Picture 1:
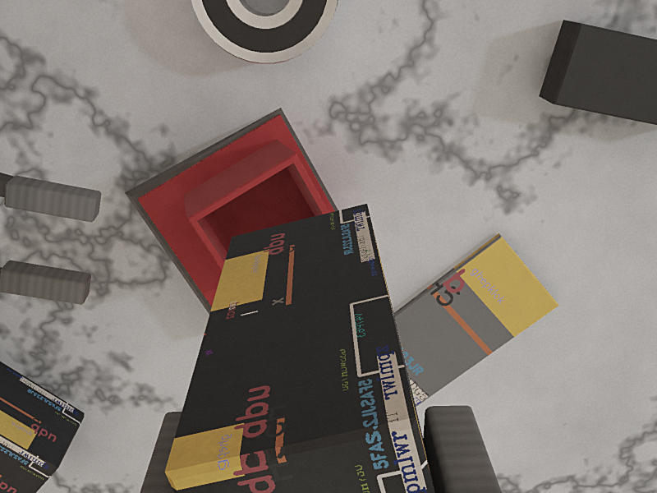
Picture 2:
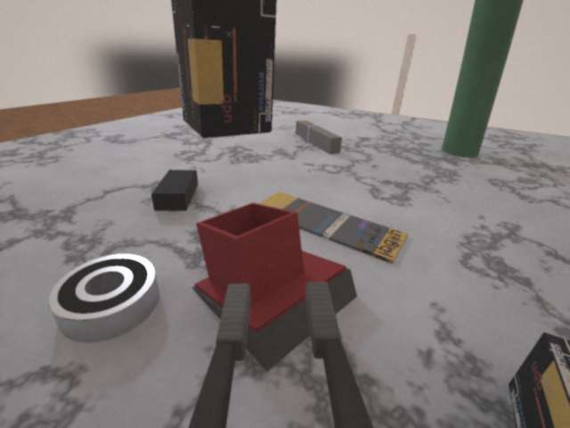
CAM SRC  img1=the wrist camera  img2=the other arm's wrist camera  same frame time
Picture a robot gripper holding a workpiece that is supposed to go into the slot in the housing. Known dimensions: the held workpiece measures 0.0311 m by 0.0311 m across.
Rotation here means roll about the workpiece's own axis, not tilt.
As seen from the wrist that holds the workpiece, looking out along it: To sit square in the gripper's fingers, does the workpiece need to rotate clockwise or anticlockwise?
Clockwise
